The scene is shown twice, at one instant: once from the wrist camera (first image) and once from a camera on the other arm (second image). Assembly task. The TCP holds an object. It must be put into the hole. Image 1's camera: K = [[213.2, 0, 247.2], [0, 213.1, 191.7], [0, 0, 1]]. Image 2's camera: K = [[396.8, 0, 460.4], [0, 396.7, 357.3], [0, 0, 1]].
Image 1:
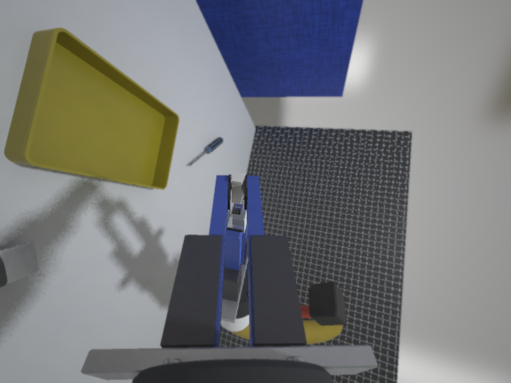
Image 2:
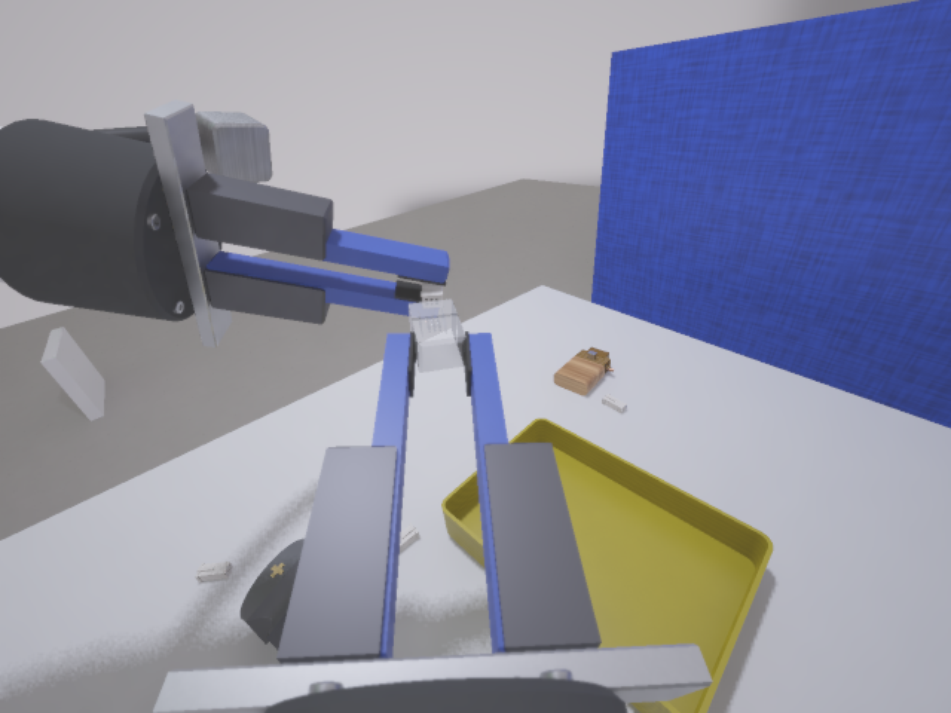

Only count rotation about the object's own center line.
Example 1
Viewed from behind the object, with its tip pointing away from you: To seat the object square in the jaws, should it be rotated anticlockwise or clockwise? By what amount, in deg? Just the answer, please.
15° anticlockwise
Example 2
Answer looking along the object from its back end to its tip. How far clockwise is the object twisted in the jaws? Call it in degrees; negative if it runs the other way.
15
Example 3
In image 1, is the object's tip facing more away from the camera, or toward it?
away
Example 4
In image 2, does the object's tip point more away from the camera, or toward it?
toward
